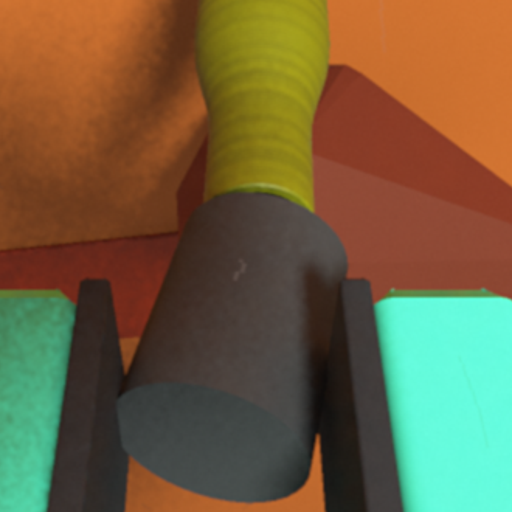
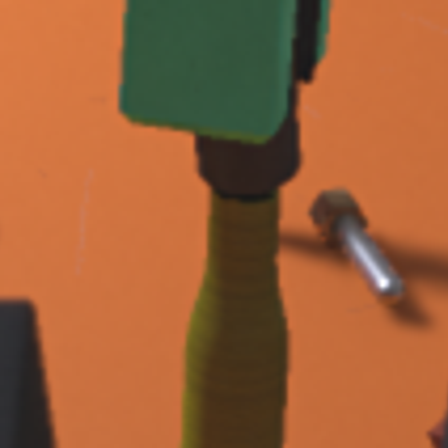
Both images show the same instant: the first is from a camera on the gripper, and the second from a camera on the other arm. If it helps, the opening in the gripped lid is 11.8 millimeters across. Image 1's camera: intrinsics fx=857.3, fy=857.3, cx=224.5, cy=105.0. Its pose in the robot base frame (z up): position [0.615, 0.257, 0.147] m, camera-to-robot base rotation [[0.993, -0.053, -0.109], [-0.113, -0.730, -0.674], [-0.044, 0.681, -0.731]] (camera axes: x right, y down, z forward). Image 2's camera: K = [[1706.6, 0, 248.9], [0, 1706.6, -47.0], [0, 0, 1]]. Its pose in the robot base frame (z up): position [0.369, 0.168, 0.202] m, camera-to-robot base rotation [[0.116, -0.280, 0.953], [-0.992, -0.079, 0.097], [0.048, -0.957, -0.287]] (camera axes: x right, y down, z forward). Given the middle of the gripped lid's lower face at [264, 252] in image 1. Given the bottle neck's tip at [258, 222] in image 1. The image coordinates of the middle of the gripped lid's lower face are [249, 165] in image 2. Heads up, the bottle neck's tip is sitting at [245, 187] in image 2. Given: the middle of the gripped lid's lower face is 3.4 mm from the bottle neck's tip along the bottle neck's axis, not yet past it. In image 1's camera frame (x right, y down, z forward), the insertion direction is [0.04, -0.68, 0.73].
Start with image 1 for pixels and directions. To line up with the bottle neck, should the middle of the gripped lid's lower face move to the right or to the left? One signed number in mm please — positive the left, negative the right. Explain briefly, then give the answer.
Leading end at [264, 252], bottle neck at [258, 222]
Gap along the axis ≈ 3.4 mm
Pushed straight on, it lands at [265, 224]
Its miss has a component of 6.7 px to the right
Scale that way ≈ 10.13 px/mm
Offset = 6.7 / 10.13 = 0.7 mm
=> 0.7
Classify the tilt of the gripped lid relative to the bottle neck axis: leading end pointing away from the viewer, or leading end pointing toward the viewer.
away
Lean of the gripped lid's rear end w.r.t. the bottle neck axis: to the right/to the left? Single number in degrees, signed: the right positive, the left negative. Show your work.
Leading end at [264, 252]
20 mm back along its center line: [210, 439]
If it were straight, that would be at [262, 456]
The difference has a component of 51.5 px to the left
At about 12.71 px/mm, that's 51.5 / 12.71 = 4.1 mm
Its rear end leans asin(4.1 / 20) = 12° that way, so its leading end points to the right
=> -12
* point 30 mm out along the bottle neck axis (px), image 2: [255, 2]
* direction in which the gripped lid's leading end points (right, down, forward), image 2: [0.07, 0.89, 0.46]
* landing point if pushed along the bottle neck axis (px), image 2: [248, 186]
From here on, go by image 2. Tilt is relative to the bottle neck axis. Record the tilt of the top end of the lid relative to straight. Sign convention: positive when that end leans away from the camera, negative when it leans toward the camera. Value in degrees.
-11°
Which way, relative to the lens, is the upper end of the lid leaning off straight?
Toward the lens
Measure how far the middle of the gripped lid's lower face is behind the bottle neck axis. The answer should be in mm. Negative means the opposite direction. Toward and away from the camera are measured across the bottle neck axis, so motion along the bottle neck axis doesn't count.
0.6
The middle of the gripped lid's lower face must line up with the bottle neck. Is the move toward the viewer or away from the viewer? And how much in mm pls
toward, 0.6 mm
